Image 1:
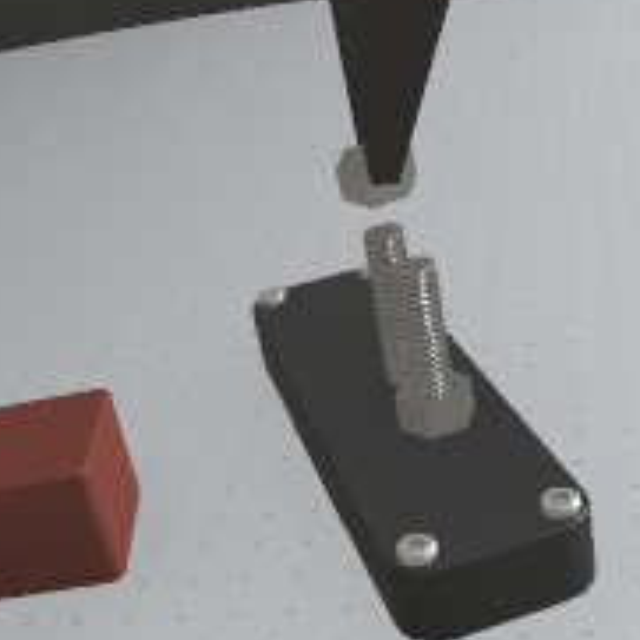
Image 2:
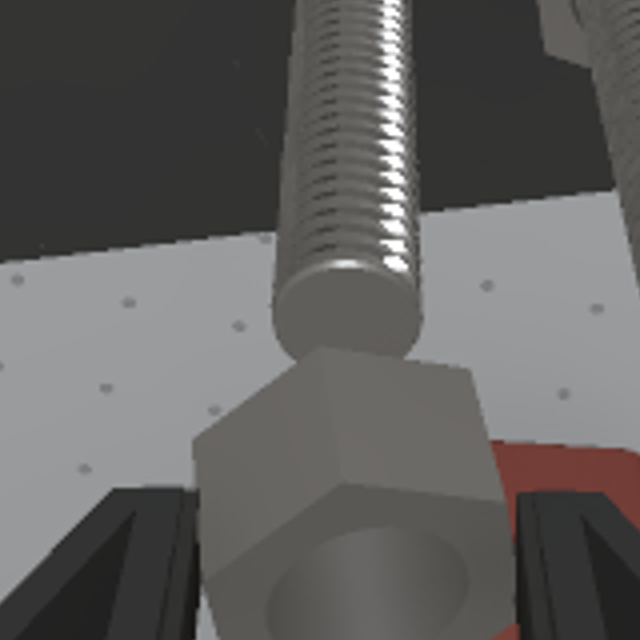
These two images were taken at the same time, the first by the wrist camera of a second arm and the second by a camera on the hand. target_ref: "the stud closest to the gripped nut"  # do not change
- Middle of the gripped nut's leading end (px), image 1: (380, 188)
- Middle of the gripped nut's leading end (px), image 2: (343, 453)
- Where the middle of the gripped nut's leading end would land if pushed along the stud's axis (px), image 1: (386, 230)

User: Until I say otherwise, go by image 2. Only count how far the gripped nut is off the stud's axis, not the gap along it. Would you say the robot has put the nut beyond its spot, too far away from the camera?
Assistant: No

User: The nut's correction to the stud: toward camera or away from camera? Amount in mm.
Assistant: Away from camera, 1 mm.

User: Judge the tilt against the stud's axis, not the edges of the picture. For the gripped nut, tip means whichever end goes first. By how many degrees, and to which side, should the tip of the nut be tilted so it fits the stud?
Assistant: 10.0° to the right

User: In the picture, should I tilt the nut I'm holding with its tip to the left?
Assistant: No
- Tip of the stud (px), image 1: (382, 230)
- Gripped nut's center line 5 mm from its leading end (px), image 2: (361, 558)
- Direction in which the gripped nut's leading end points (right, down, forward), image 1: [0.11, 0.75, 0.65]
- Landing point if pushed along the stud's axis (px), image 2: (346, 311)

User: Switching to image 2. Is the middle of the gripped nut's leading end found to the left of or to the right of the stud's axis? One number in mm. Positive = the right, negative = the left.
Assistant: 0
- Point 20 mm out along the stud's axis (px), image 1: (366, 129)
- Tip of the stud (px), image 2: (346, 323)

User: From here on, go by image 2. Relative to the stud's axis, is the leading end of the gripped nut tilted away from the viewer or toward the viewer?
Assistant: Toward
